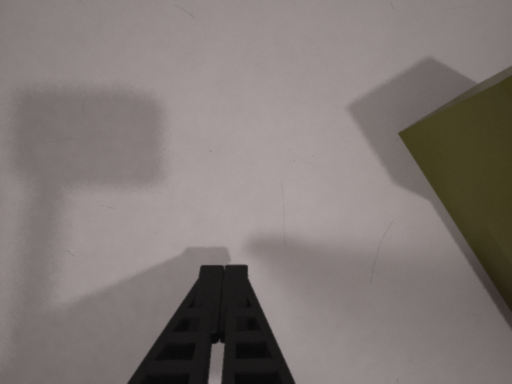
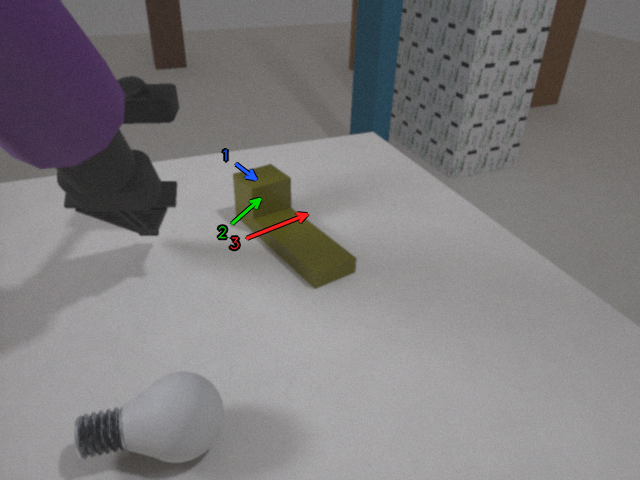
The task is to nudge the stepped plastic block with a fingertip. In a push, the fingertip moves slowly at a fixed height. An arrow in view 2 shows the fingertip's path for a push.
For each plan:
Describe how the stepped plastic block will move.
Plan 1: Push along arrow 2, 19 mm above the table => It slides, and turns clockwise by about 25° (seen from above).
